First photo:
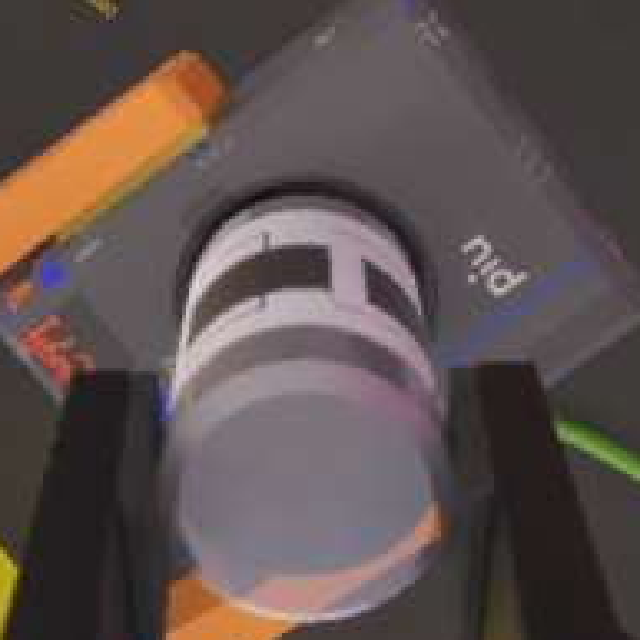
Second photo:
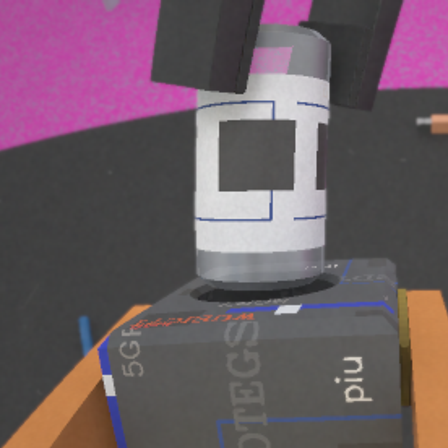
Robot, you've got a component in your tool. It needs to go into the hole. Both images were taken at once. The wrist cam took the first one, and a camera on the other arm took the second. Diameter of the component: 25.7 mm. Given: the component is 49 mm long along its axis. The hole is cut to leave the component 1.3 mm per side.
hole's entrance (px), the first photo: (306, 303)
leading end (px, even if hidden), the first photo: (303, 296)
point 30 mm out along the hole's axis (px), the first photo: (291, 402)
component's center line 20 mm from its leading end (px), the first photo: (304, 367)
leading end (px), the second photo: (260, 280)
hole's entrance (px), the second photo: (265, 284)
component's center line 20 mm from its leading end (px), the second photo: (260, 181)
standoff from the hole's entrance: 0.9 mm
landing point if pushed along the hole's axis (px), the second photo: (261, 284)
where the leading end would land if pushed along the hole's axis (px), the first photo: (304, 294)
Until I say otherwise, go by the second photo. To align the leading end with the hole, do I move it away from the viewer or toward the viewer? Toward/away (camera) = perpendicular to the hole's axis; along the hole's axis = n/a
toward
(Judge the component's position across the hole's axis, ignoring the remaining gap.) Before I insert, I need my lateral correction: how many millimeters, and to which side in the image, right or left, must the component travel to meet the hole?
0.9 mm, right
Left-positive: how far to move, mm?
-0.9 mm
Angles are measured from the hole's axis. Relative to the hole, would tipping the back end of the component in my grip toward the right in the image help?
No
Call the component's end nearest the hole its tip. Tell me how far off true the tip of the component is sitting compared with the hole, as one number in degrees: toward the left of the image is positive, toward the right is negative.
4°
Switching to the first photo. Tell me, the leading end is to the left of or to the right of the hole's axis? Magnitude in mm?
0.4 mm left
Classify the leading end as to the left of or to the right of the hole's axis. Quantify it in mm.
0.4 mm left
